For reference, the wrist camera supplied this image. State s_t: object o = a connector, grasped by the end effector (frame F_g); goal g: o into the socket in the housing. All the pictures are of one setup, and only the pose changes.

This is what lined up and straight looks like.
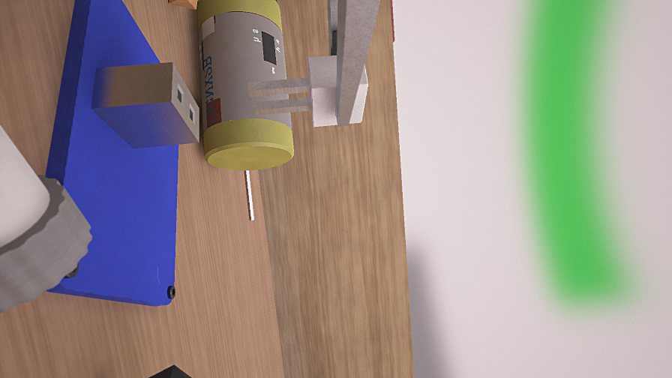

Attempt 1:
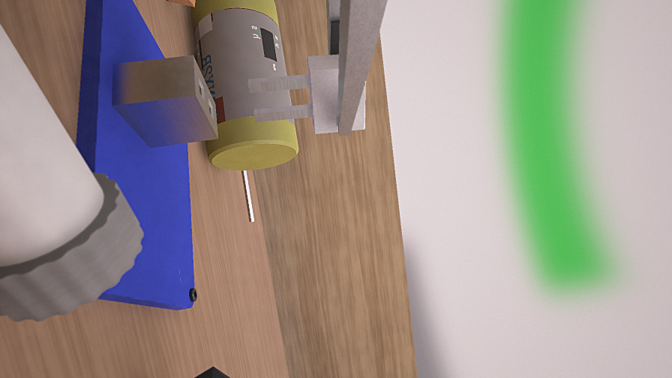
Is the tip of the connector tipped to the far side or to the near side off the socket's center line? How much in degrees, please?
Far side, 3°

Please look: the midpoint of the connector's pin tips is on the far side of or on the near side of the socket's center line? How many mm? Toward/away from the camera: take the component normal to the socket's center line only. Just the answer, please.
Far side, 3.1 mm

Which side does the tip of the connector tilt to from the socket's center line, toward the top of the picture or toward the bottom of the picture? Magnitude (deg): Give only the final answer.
Up, 2°

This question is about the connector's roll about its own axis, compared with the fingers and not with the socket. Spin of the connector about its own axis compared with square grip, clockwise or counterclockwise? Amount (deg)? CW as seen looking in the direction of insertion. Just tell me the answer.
Clockwise, 28°

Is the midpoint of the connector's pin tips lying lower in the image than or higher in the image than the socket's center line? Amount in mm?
Lower, 2.4 mm
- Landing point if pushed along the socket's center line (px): (209, 106)

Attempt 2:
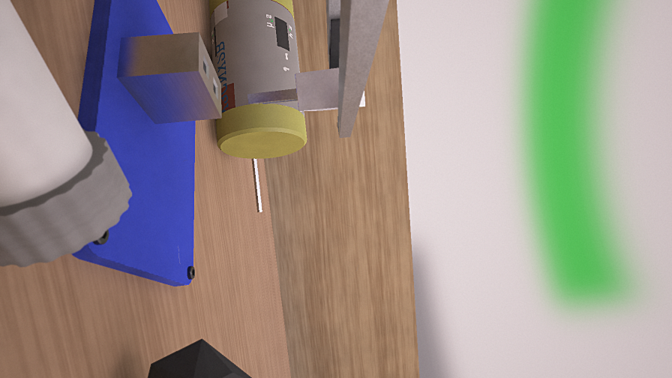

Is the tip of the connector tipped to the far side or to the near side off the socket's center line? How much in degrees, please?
Far side, 20°

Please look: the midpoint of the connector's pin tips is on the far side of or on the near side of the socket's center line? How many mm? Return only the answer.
Far side, 12.7 mm

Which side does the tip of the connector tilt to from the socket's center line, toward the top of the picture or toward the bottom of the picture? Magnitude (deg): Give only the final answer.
Down, 2°

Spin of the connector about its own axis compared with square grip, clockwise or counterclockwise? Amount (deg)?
Counterclockwise, 30°

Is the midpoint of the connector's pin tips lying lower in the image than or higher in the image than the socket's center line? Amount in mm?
Lower, 9.0 mm
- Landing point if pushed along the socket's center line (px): (222, 102)

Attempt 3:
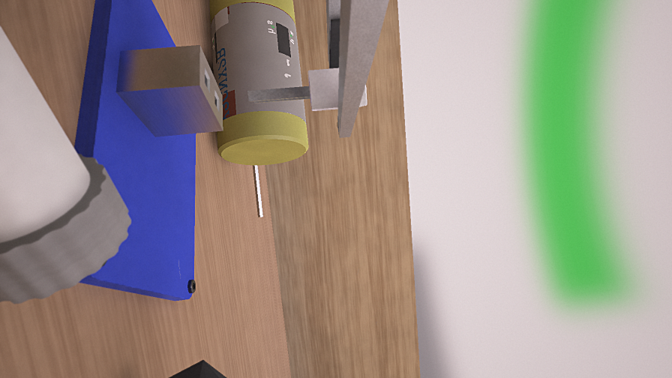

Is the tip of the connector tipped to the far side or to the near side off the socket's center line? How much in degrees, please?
Far side, 2°

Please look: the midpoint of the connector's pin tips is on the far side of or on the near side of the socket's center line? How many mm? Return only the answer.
Far side, 6.4 mm

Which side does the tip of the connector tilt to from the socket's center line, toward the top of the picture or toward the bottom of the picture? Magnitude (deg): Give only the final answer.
0°

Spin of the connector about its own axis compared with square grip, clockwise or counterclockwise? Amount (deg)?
Counterclockwise, 32°

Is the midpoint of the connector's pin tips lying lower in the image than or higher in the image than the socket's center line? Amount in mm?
Lower, 3.3 mm
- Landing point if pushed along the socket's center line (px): (217, 100)

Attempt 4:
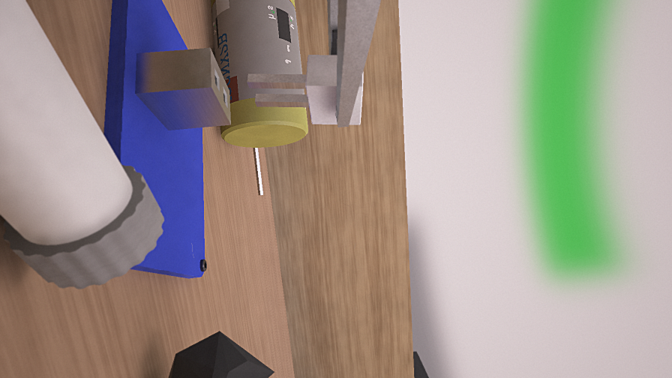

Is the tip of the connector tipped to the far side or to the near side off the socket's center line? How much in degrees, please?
Far side, 8°

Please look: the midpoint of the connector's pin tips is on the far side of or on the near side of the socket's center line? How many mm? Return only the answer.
Near side, 1.5 mm

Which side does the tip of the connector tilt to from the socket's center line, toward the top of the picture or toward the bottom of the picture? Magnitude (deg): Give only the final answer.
Up, 5°

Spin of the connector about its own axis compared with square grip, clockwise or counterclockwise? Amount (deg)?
0°

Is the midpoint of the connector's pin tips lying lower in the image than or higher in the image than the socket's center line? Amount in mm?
Lower, 1.6 mm
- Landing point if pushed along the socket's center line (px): (221, 93)

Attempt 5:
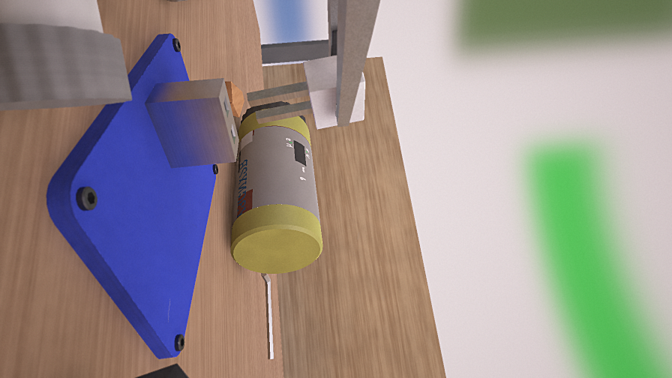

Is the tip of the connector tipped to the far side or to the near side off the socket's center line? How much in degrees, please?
Far side, 2°

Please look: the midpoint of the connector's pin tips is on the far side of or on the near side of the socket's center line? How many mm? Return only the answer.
Near side, 4.5 mm

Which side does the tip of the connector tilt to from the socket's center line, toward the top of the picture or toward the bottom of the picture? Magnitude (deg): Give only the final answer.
Down, 6°

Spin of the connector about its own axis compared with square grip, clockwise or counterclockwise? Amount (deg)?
0°

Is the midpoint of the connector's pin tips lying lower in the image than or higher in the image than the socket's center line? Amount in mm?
Higher, 3.5 mm
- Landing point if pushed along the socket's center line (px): (226, 111)

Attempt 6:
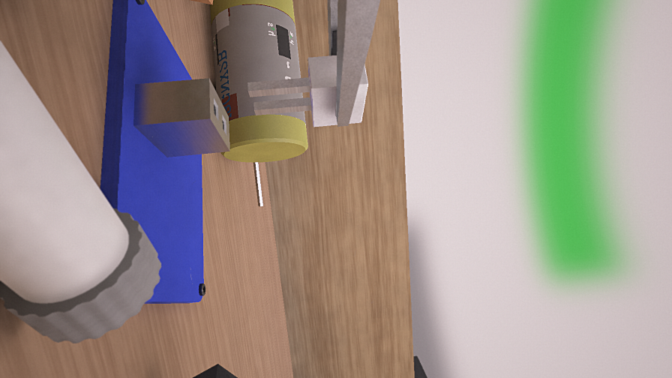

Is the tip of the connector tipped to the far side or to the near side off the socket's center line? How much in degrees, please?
0°

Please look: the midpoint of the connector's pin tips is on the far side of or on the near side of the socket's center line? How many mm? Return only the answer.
Near side, 2.7 mm

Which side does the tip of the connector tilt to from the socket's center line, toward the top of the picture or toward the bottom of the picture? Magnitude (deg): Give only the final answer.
0°

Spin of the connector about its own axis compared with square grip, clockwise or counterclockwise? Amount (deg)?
0°

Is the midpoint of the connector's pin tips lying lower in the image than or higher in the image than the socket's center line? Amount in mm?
Higher, 5.5 mm
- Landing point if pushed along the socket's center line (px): (216, 102)

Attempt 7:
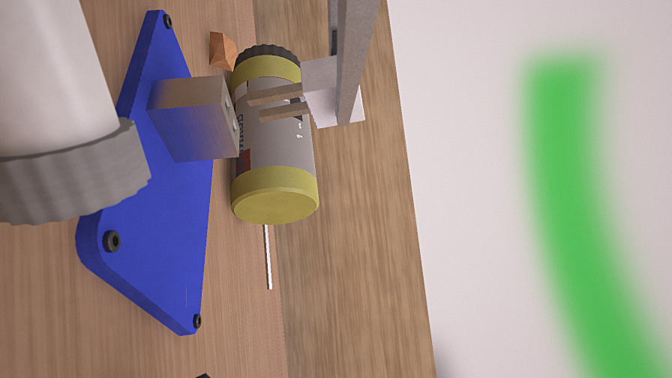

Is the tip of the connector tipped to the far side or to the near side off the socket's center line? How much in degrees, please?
Far side, 9°

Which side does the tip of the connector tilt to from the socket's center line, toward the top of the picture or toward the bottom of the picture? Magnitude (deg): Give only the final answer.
Down, 5°

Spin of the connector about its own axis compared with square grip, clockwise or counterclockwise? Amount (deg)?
0°

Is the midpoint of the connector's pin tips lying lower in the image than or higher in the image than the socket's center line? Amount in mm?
Higher, 2.7 mm
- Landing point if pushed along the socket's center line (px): (230, 110)
